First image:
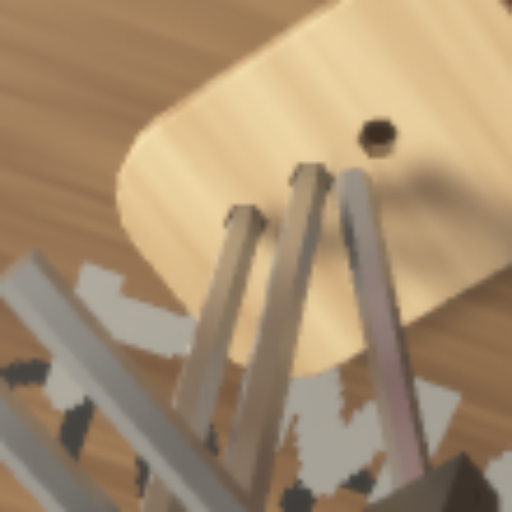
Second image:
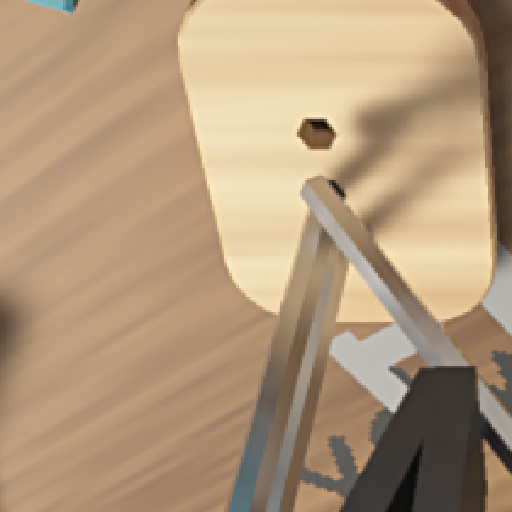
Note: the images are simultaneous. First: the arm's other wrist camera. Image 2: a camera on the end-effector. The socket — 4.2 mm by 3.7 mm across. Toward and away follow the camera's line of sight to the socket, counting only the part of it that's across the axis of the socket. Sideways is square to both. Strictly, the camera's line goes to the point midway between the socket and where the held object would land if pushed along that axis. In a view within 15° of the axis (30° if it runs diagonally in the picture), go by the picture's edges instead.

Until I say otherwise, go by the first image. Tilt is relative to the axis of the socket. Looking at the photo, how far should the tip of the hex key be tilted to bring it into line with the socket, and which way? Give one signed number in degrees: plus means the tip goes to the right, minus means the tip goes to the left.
16°
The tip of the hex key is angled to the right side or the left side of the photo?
It is angled to the left side.
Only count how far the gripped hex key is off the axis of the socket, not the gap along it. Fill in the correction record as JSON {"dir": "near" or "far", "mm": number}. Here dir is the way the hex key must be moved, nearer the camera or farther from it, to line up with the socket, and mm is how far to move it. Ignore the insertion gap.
{"dir": "near", "mm": 2}
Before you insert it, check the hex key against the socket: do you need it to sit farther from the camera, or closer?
Closer
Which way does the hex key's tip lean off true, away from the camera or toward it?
Toward
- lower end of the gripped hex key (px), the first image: (352, 177)
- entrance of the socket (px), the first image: (379, 138)
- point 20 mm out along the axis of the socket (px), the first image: (366, 225)
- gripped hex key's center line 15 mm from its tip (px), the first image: (380, 320)
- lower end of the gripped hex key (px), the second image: (313, 186)
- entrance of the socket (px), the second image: (317, 134)
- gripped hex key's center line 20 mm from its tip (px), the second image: (410, 312)
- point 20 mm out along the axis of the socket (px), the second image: (283, 253)
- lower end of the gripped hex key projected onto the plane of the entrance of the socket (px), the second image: (322, 156)
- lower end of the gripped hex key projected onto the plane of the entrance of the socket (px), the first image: (356, 154)
